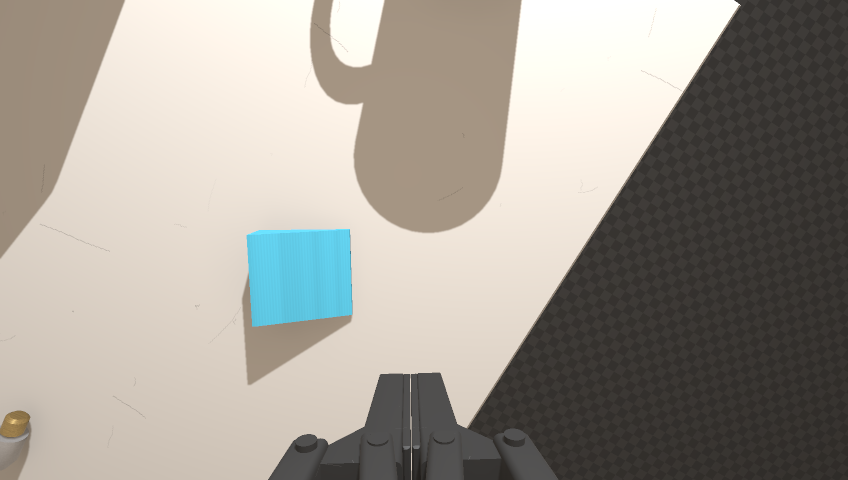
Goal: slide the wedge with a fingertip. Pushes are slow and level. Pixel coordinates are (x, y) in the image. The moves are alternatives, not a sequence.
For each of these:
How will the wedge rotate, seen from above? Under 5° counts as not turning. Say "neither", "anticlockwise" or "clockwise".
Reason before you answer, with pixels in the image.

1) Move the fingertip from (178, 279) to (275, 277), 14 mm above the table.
Center of mass: (291, 275)
The line of the push goes through the center of mass.
That leaves almost no lever to turn it.
Answer: neither

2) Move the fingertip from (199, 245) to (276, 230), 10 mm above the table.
Center of mass: (291, 275)
Looking along the push, its line passes 31 mm left of the center of mass.
Pushing on the left turns it clockwise.
Answer: clockwise

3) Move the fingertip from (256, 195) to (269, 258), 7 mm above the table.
Center of mass: (291, 275)
Looking along the push, its line passes 13 mm right of the center of mass.
Pushing on the right turns it counterclockwise.
Answer: anticlockwise
